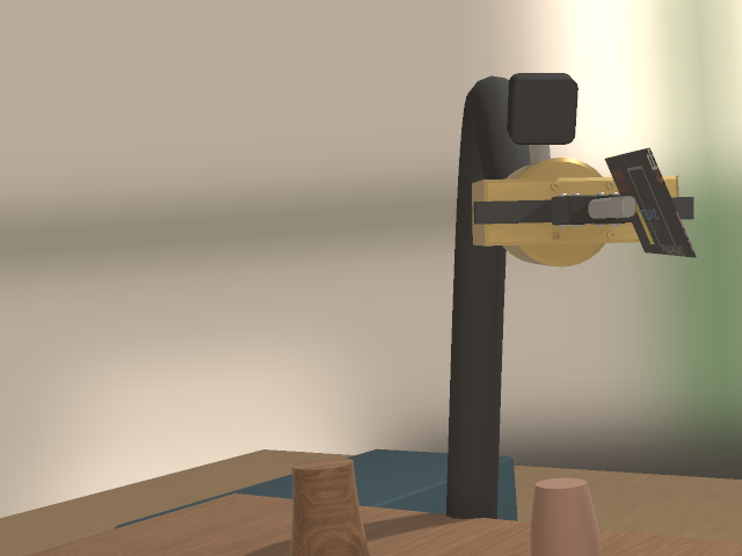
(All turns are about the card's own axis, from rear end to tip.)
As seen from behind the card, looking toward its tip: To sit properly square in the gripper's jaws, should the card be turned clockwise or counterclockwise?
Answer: counterclockwise
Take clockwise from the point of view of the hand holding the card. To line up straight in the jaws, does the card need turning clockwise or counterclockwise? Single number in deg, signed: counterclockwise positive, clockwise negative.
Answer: 22.5
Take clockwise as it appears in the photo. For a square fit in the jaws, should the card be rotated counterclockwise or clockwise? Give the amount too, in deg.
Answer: clockwise, 22.5°
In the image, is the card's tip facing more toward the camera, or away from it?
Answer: toward
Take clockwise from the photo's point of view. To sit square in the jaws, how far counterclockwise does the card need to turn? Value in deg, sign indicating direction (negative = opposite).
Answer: -22.5
